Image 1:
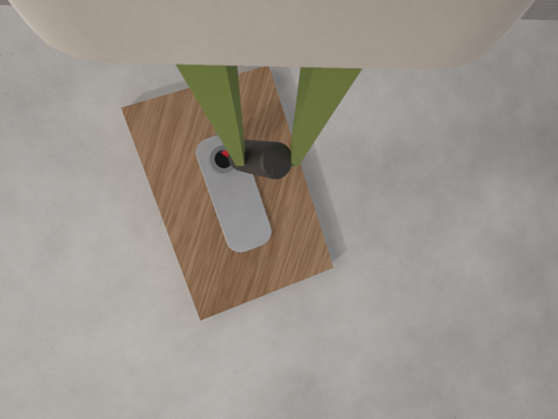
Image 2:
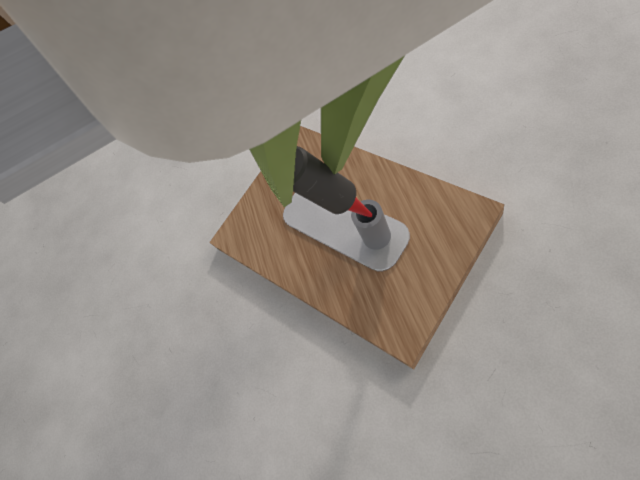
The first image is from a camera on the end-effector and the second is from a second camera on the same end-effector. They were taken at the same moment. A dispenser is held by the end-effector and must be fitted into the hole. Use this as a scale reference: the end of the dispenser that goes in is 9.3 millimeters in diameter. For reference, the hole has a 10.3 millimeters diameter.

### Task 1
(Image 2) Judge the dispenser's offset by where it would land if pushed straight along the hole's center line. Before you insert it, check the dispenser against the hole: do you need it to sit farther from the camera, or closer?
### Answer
Farther

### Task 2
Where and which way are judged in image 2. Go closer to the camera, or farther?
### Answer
Farther.

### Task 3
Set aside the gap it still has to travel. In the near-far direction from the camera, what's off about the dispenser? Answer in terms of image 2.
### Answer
It's too near the camera.

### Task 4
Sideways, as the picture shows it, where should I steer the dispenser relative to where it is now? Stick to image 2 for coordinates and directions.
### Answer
Further left

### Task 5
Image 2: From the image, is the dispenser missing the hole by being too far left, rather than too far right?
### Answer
No

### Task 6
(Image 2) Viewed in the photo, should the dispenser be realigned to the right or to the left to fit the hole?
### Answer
Left

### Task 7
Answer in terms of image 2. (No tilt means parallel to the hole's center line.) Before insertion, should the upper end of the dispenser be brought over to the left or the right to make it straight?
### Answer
right

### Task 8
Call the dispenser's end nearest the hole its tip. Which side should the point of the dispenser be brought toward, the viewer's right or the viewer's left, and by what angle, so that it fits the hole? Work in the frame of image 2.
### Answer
The viewer's left, 19°
